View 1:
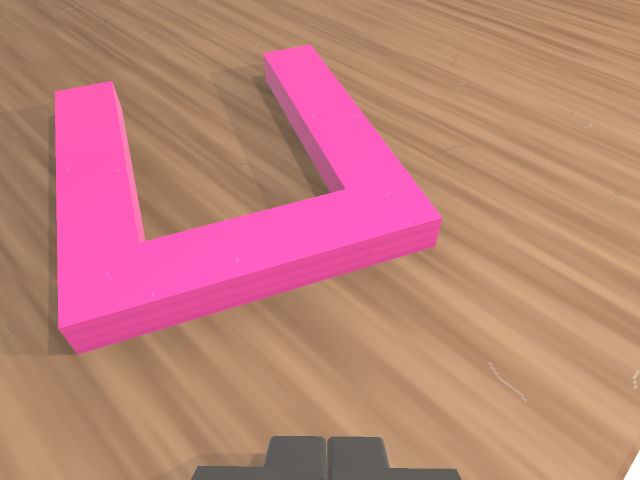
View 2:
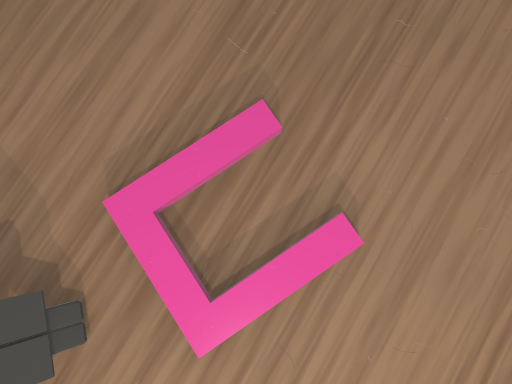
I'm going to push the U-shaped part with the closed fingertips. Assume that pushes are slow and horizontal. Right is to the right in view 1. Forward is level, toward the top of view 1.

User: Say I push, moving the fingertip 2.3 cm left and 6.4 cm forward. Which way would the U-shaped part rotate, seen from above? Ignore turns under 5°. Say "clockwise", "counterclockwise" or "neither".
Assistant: neither
